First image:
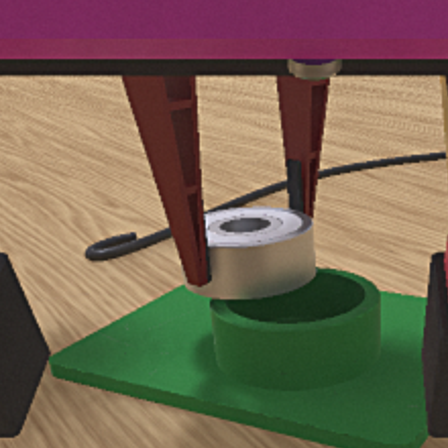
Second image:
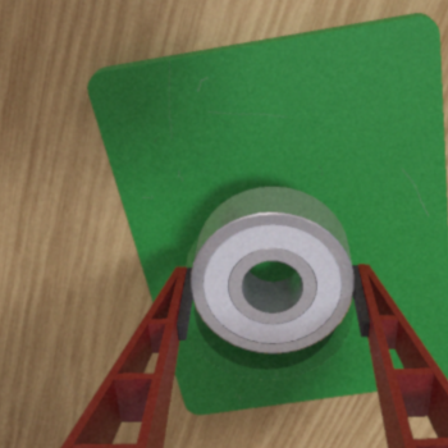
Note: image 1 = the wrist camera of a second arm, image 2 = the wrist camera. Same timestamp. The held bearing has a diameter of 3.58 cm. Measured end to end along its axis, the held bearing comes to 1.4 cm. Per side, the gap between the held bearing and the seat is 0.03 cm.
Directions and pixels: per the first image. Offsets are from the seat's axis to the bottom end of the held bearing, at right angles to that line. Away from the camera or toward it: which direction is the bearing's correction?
Toward the camera.
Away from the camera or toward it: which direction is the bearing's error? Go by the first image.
Away from the camera.
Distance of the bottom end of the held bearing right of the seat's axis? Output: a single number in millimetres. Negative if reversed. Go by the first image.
-11
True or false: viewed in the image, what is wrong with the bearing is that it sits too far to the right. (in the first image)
False
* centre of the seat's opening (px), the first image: [295, 295]
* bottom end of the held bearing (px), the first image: [250, 274]
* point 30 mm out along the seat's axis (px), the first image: [288, 178]
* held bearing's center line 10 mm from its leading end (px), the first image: [246, 238]
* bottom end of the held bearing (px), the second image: [273, 257]
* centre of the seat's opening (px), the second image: [266, 312]
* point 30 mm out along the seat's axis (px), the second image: [266, 390]
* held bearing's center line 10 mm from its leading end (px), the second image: [272, 278]
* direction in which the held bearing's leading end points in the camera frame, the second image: [0.00, -0.51, 0.86]
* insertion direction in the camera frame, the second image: [-0.01, -0.52, 0.85]
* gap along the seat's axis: 2 mm
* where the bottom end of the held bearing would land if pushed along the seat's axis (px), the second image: [272, 253]
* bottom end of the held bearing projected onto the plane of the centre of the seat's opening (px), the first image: [251, 281]
